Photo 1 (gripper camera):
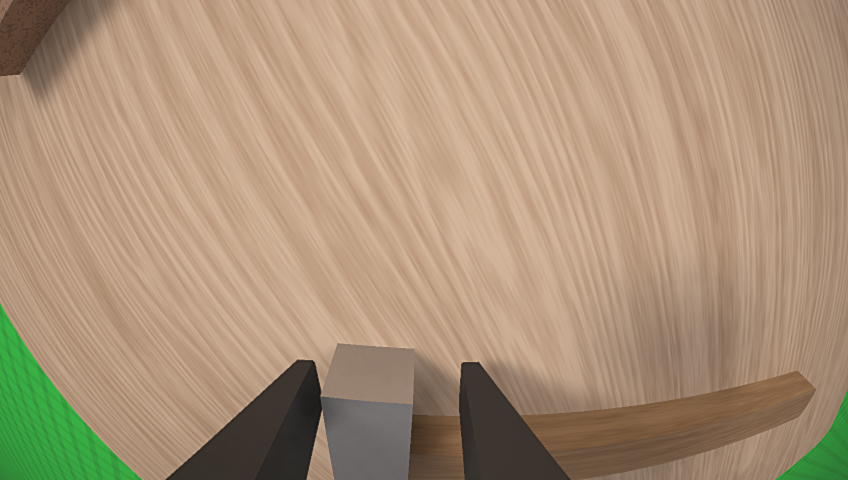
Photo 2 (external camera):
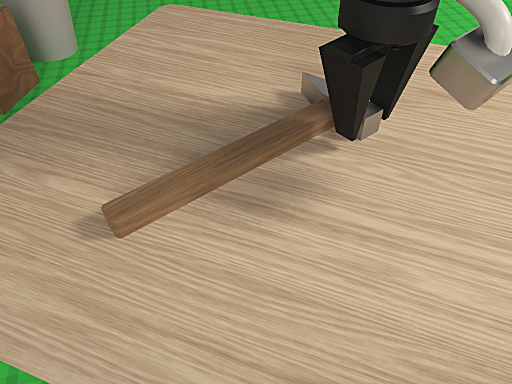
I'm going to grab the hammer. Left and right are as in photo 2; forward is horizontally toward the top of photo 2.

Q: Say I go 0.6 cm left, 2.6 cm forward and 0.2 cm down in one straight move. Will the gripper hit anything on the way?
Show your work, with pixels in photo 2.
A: Path of the gripper's tip: (362, 125) to (350, 109)
Height above the table: 0.9 cm to 0.7 cm
After 1.6 cm, a finger hits the hammer at (333, 111).
Answer: Yes.
